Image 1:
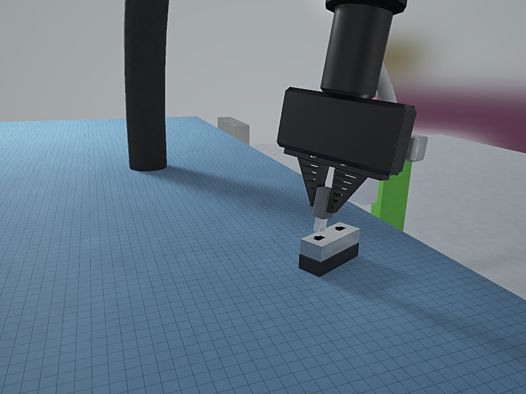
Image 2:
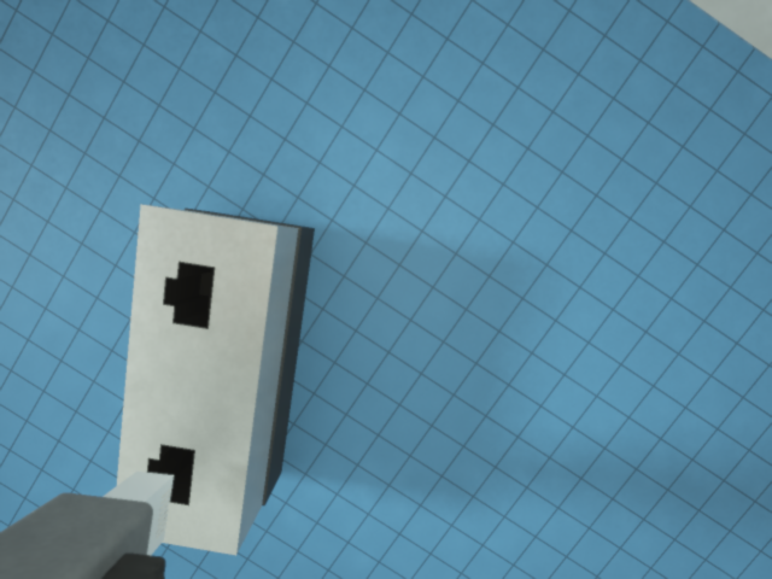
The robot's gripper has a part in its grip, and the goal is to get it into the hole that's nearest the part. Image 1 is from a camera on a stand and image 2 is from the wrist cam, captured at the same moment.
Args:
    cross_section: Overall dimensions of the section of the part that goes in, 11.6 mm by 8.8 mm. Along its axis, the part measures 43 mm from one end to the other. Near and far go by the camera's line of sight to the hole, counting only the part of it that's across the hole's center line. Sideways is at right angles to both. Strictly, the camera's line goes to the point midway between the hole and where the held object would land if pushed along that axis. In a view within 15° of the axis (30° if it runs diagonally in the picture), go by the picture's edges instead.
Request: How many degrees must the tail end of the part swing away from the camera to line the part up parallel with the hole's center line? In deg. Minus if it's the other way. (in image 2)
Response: 8.8

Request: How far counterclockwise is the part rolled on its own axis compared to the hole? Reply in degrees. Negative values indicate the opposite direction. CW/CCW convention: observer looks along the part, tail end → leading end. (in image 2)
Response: 1.1

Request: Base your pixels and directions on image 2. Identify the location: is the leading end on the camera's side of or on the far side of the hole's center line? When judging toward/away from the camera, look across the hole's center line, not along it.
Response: Far side

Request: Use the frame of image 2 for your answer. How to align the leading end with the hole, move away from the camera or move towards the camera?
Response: Towards
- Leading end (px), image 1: [319, 230]
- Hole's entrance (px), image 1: [319, 238]
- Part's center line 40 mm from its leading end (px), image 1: [327, 192]
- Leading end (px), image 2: [150, 504]
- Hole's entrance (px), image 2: [175, 475]
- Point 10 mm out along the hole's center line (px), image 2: [145, 506]
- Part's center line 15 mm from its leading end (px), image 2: [99, 554]
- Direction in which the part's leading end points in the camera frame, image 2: [-0.04, 0.02, 1.00]
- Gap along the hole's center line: 8 mm
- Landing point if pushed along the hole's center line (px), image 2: [174, 480]
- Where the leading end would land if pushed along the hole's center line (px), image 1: [318, 238]
